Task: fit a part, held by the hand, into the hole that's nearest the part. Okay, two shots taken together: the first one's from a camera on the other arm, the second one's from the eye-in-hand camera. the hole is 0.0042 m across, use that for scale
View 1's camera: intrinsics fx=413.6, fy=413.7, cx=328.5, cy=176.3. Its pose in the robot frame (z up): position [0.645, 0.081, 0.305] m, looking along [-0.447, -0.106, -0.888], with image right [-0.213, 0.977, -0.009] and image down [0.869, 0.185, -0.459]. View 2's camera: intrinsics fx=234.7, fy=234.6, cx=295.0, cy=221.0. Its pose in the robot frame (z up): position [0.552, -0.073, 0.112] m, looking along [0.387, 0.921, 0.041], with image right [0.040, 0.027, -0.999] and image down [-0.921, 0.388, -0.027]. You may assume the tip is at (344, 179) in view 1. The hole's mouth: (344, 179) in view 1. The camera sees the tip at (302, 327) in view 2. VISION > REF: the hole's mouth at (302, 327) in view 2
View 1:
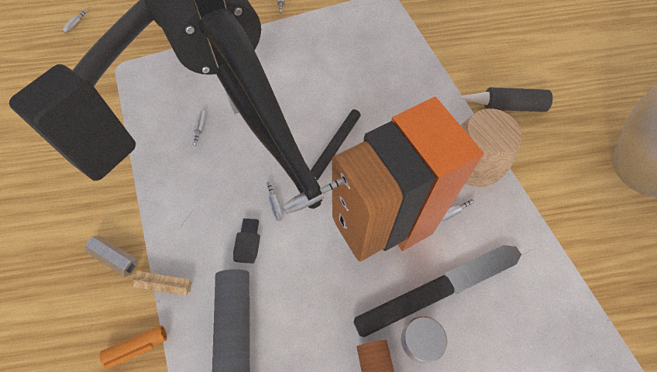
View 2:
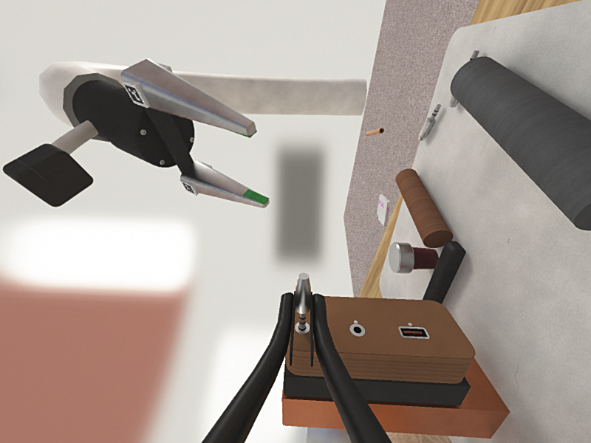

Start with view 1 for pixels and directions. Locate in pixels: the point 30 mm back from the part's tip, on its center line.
(293, 205)
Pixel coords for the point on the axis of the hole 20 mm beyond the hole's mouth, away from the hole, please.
(310, 196)
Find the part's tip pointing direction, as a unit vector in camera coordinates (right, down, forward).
[0.87, -0.44, 0.22]
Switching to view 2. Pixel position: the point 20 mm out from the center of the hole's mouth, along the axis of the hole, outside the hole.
(303, 299)
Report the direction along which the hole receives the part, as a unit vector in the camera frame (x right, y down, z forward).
[-0.01, 0.90, 0.43]
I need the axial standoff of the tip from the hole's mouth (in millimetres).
0.2 mm
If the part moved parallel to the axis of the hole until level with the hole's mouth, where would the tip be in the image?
(302, 327)
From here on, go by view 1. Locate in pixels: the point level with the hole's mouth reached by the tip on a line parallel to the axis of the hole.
(344, 179)
